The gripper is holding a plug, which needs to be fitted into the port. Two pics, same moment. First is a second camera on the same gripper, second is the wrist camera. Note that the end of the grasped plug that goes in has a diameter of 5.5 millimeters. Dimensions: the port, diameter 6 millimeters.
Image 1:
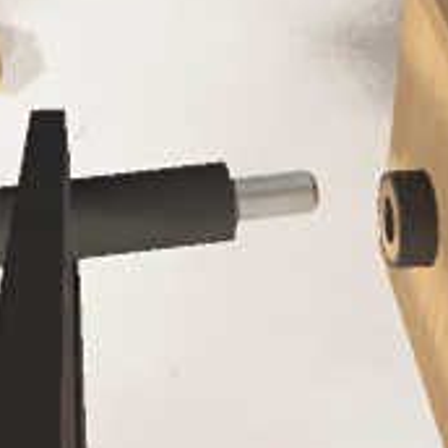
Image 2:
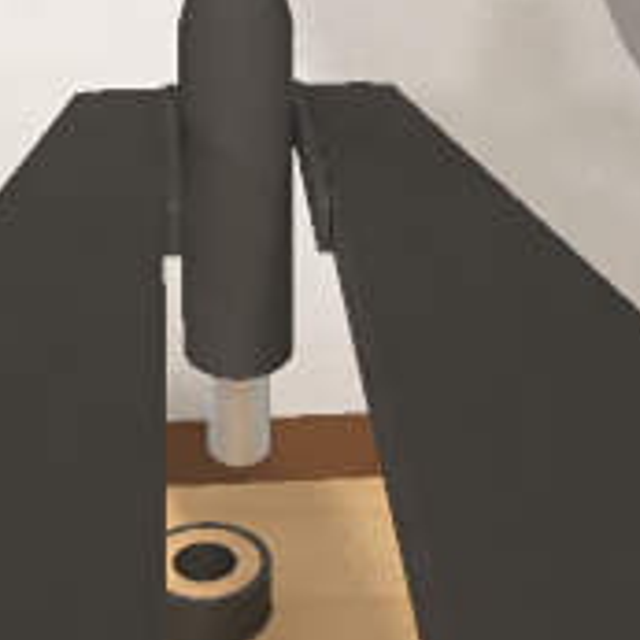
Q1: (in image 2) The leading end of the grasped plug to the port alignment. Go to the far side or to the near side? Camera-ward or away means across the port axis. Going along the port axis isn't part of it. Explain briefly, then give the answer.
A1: Image 2: tip at [239, 453], port at [204, 562]
Image 1: tip at [314, 190], port at [389, 220]
Let g be the gap along the axis, d the offset away from image 2's camera, and s the offset to the right in image 2
s ≈ 3.3 mm
In image 2 it looks 8.9 mm out along the axis: 0.83 g + 0.56 d - 0.01 s = 8.9
In image 1 it looks -4.1 mm across the axis (down is positive): -0.68 d - 0.73 s = -4.1
Solving: g = 9.1 mm, d = 2.5 mm
Answer: near side
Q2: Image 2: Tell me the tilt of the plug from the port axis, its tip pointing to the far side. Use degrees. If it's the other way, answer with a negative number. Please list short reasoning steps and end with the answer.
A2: If it were straight, the plug would be seen about 59° from end-on
It's seen about 53° from end-on
Its back end leans 59 - 53 = 6° to the near side, so its tip points to the far side
Answer: 6
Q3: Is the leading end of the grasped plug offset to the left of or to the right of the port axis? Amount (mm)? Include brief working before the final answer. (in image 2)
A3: Tip at [239, 453], port at [204, 562]
Gap along the axis ≈ 9.0 mm
Pushed straight in, it lands at [241, 544]
Its miss has a component of 36.4 px right
Scale that way ≈ 11.0 px/mm
Offset = 36.4 / 11.0 = 3.3 mm
Answer: 3.3 mm right
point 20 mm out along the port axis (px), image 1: [228, 229]
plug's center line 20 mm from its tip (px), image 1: [156, 209]
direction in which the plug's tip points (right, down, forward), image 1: [0.99, -0.11, 0.06]
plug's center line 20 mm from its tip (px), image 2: [237, 256]
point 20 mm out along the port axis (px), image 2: [200, 356]
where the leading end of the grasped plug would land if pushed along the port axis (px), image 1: [387, 186]
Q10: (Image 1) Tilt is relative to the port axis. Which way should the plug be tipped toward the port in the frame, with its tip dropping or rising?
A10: dropping
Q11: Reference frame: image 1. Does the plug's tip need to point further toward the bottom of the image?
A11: Yes
